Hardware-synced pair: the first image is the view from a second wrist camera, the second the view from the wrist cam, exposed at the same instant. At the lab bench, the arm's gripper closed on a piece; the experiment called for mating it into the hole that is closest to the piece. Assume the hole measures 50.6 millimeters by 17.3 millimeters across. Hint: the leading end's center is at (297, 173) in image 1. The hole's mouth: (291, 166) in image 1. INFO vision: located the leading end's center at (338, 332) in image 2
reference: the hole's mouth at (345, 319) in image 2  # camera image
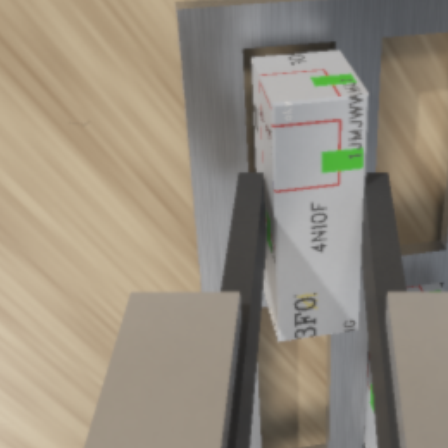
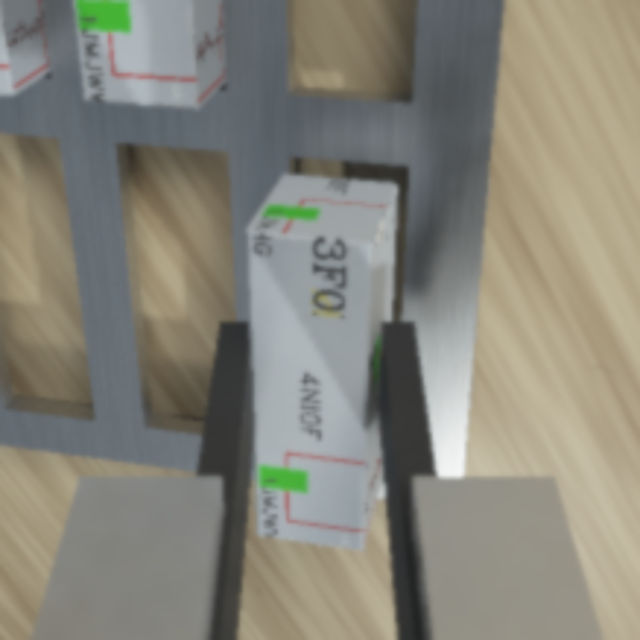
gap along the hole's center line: 3.6 mm
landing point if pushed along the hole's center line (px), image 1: (293, 164)
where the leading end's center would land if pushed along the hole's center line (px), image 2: (343, 321)
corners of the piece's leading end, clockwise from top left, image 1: (253, 58), (336, 51), (333, 269), (262, 278)
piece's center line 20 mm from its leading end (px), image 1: (320, 228)
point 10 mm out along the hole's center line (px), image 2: (332, 351)
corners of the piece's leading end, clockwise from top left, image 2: (287, 176), (394, 185), (382, 468), (291, 456)
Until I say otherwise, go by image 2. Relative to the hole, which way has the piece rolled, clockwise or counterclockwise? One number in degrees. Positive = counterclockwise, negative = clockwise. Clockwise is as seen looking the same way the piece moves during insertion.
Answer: 0
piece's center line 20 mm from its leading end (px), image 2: (308, 403)
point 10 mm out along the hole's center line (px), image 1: (301, 192)
